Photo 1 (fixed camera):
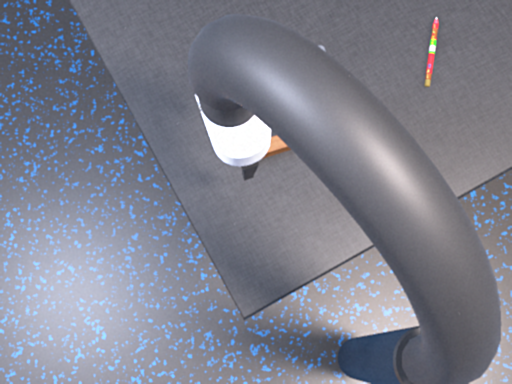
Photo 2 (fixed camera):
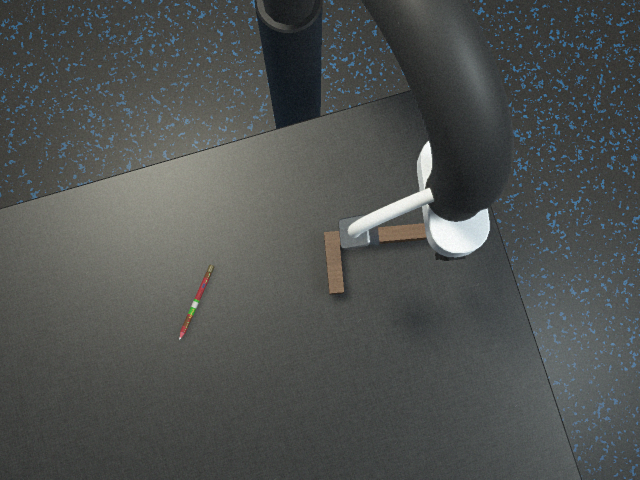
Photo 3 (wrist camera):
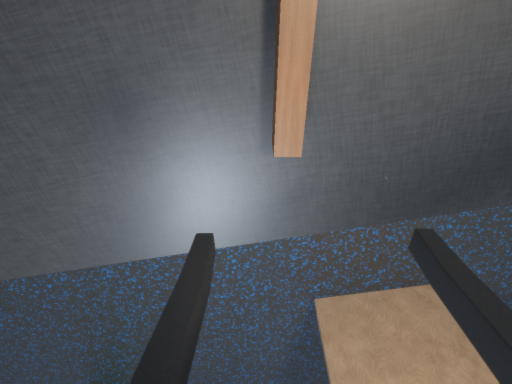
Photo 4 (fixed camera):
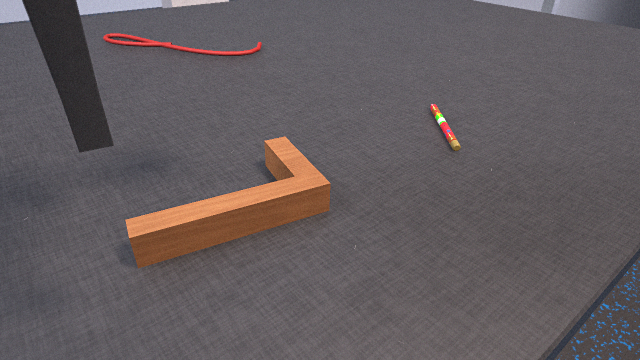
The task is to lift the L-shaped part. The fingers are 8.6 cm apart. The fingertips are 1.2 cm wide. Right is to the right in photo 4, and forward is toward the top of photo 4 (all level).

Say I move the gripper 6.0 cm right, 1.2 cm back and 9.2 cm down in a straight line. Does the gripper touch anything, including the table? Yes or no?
Yes
